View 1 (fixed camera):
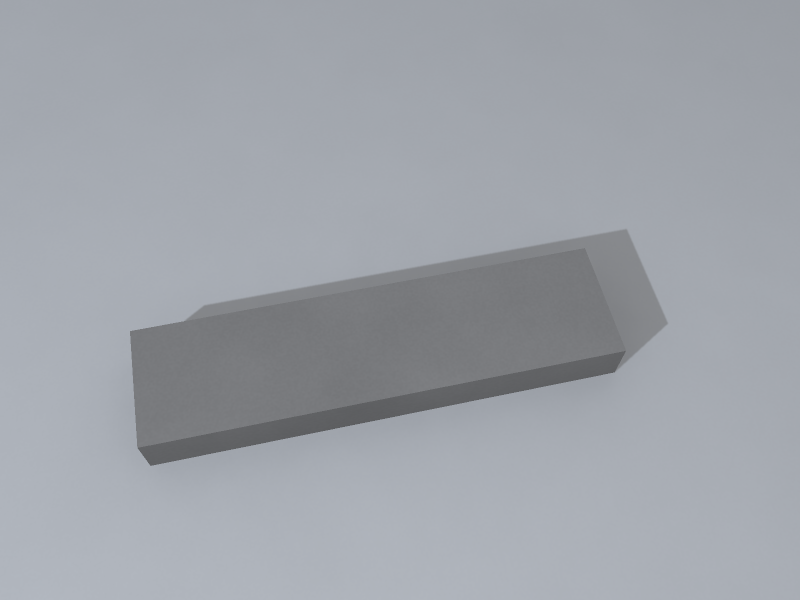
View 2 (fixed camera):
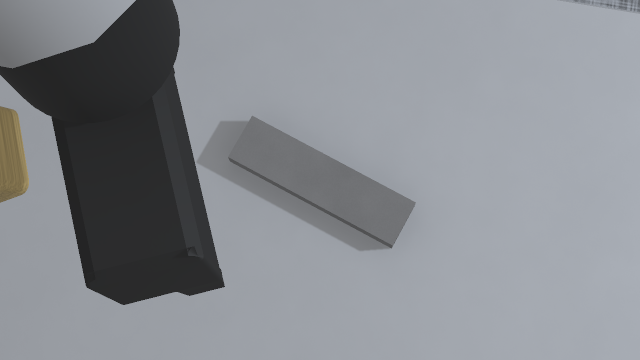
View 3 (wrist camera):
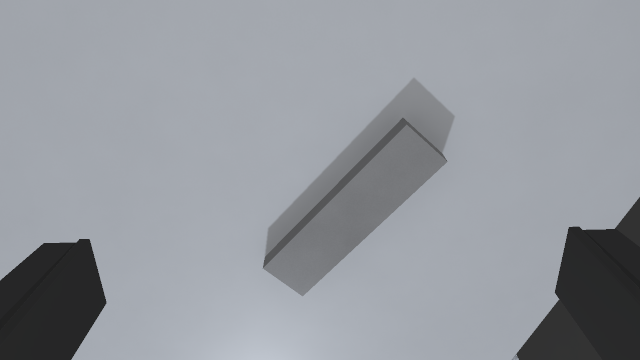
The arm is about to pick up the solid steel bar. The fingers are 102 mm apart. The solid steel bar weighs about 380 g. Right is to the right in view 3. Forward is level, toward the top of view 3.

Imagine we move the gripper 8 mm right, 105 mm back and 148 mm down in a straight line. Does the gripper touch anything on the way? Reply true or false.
false
